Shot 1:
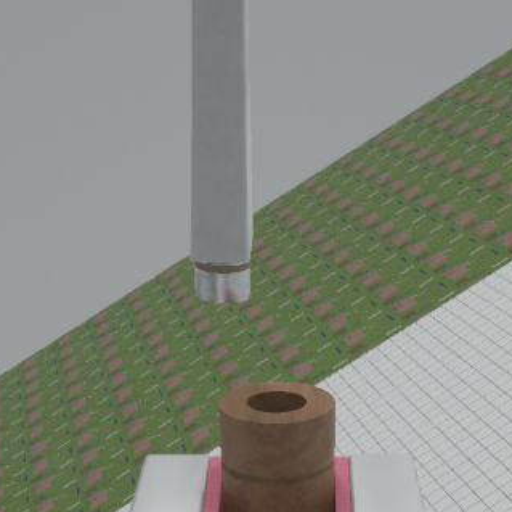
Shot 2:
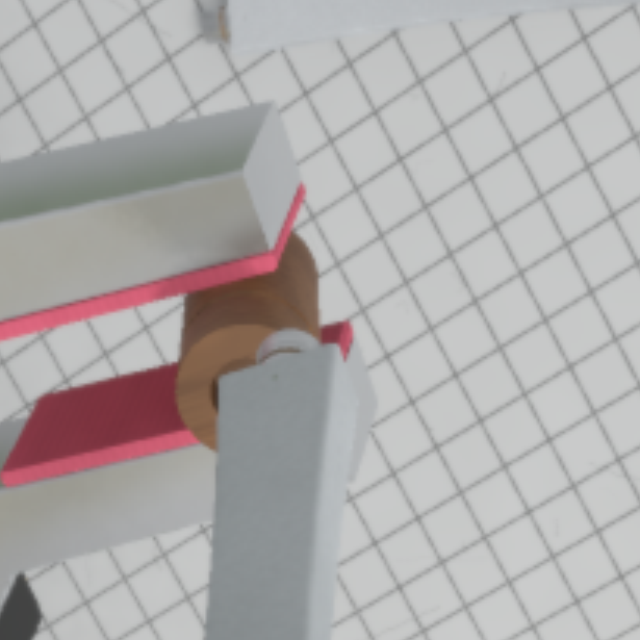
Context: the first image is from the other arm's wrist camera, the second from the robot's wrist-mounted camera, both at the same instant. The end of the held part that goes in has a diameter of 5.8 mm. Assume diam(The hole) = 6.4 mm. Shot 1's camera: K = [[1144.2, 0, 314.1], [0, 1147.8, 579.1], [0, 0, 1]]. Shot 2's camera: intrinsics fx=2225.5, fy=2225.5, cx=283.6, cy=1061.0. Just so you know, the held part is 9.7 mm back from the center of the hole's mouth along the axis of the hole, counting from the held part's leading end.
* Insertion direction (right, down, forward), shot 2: [0.01, -0.67, 0.74]
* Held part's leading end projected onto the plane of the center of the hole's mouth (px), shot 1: [226, 382]
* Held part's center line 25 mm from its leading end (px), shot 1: [221, 38]
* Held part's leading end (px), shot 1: [222, 295]
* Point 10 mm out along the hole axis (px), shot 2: [244, 447]
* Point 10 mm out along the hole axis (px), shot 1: [274, 308]
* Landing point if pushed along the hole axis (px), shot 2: [292, 310]
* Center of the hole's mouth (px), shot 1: [276, 401]
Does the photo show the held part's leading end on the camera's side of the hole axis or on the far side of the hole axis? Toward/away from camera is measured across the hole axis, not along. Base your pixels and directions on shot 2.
Camera's side
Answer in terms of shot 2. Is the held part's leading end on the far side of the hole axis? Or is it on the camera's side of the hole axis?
Camera's side
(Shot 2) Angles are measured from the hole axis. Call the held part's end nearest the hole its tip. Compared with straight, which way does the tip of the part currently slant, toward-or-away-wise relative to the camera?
Toward the camera
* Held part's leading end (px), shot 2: [291, 361]
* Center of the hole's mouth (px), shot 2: [247, 393]
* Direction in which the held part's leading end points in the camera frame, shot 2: [0.04, -0.71, 0.70]
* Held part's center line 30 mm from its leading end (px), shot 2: [274, 566]
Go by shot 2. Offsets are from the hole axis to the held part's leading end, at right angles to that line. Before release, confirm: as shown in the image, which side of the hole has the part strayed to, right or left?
Right
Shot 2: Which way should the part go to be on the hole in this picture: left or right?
left
